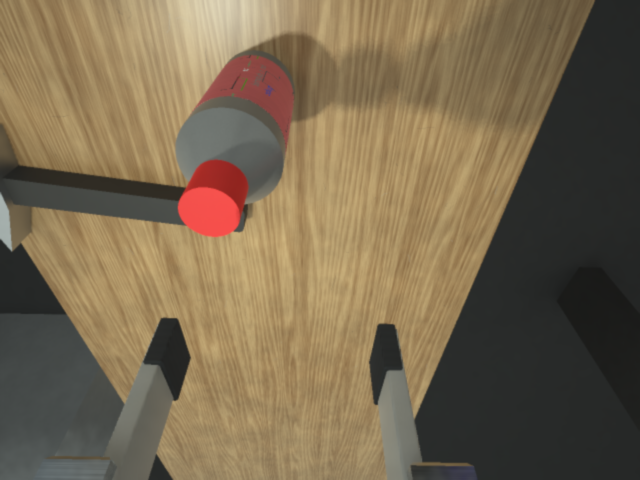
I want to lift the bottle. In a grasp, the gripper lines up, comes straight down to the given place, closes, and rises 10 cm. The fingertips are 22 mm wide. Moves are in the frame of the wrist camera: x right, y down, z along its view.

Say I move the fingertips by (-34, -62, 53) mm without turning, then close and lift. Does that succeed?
Yes
